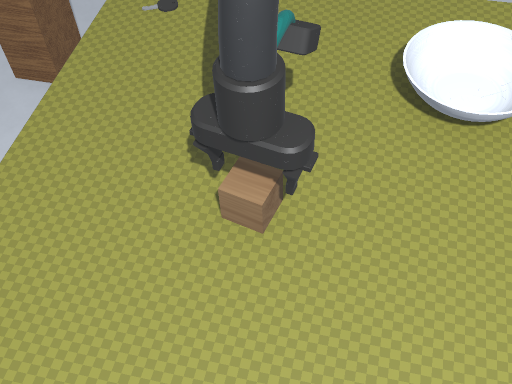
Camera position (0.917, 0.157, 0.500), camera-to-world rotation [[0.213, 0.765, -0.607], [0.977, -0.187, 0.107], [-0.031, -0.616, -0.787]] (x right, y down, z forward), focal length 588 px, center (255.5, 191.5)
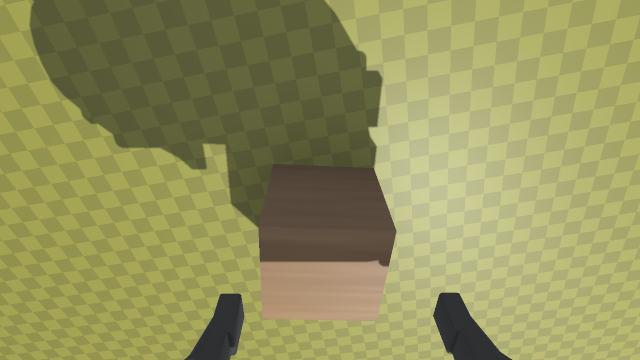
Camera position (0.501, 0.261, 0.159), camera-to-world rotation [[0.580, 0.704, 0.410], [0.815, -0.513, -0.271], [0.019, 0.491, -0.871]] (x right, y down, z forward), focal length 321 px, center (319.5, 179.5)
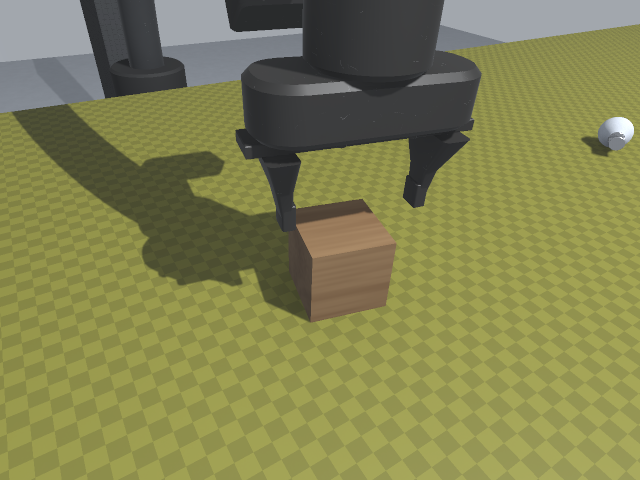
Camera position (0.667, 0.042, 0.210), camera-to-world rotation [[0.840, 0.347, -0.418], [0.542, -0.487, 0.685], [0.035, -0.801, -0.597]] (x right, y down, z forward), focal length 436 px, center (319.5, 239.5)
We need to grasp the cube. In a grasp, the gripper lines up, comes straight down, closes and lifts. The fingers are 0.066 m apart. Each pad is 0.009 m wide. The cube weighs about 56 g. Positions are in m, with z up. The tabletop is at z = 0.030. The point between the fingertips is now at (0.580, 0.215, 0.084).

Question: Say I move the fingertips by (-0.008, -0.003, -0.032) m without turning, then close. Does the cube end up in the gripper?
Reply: Yes.

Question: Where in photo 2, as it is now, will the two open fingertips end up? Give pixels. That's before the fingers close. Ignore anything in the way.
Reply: (239, 233) and (396, 233)

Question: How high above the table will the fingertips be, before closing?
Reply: 0.022 m
